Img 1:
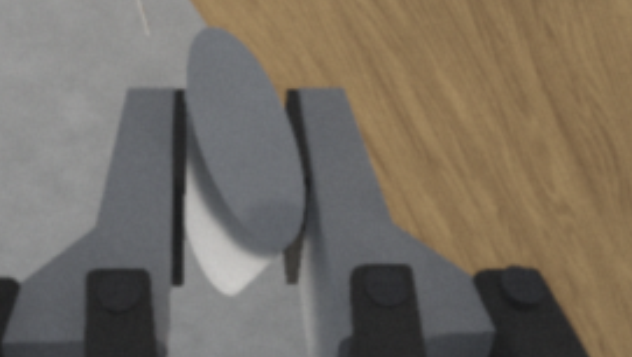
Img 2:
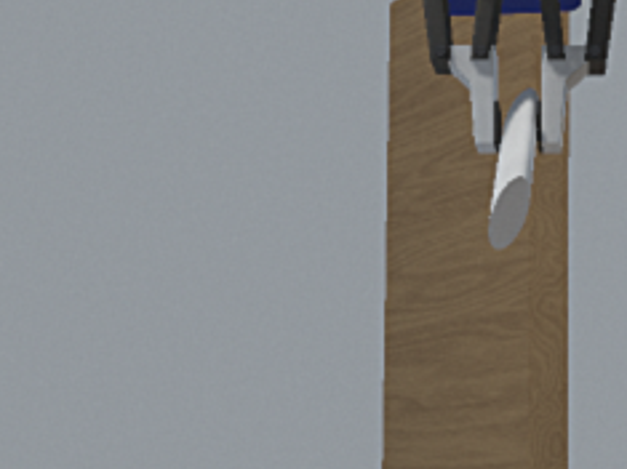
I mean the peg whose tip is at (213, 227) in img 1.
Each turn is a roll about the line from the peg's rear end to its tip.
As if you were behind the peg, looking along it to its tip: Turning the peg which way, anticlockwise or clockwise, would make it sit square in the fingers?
clockwise
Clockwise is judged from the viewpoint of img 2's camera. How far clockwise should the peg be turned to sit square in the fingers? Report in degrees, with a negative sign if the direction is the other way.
-20
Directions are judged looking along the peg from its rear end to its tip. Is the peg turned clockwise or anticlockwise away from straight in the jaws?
anticlockwise
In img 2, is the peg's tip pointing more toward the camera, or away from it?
toward
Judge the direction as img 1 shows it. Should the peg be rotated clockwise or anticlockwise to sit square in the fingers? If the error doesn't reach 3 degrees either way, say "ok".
clockwise
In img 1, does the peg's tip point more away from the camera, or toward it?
away
